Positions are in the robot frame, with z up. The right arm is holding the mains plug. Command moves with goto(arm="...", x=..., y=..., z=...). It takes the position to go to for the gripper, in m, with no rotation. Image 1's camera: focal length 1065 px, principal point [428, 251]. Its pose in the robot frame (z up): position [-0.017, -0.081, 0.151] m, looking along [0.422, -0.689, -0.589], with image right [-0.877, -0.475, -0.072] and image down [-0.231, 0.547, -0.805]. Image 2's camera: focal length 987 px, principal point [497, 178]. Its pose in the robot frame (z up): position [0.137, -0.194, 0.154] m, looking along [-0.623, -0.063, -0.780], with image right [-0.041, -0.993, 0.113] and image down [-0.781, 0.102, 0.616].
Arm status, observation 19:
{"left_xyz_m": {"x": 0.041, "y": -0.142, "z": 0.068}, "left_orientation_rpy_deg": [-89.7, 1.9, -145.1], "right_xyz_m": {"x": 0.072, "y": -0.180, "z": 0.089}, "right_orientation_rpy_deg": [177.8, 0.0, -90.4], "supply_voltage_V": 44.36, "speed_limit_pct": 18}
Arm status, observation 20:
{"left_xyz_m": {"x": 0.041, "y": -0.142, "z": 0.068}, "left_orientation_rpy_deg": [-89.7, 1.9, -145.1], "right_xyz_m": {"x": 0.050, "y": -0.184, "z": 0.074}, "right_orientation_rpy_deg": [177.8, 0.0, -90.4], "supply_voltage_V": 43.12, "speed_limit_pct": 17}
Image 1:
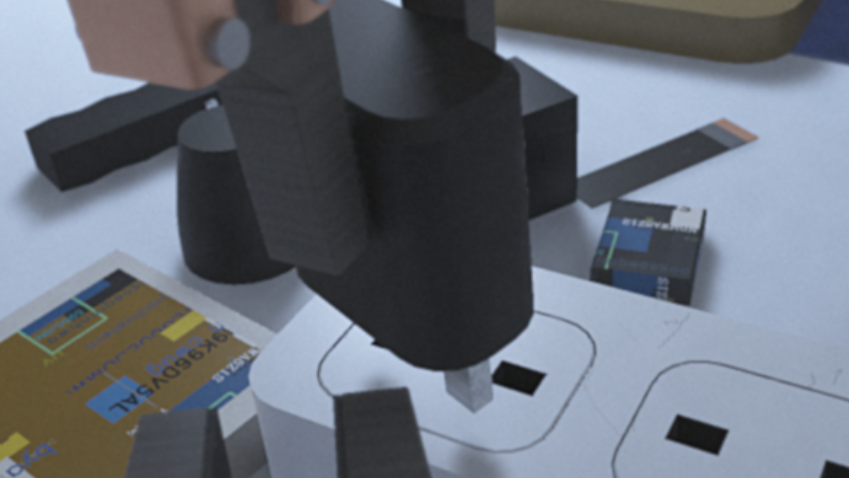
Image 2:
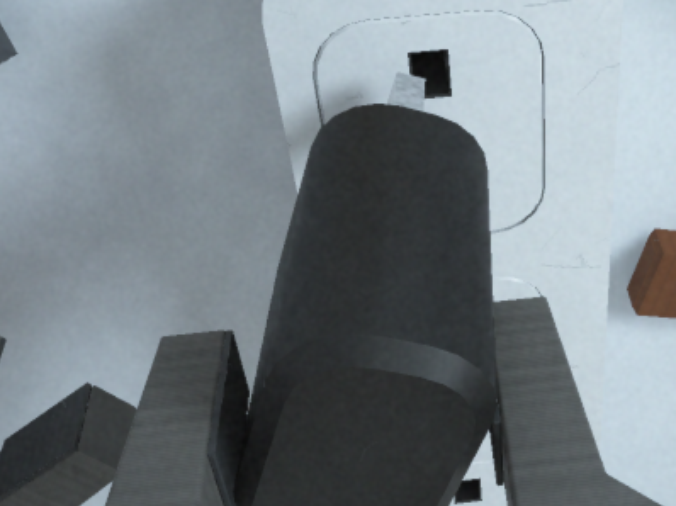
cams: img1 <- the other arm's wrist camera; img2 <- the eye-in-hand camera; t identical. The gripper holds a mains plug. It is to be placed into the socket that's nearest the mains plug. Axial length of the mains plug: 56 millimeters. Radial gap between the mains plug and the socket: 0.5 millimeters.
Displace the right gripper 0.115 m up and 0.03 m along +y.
goto(arm="right", x=0.050, y=-0.154, z=0.189)
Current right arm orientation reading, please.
[177.8, 0.0, -90.4]
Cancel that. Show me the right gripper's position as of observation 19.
{"x": 0.072, "y": -0.180, "z": 0.089}
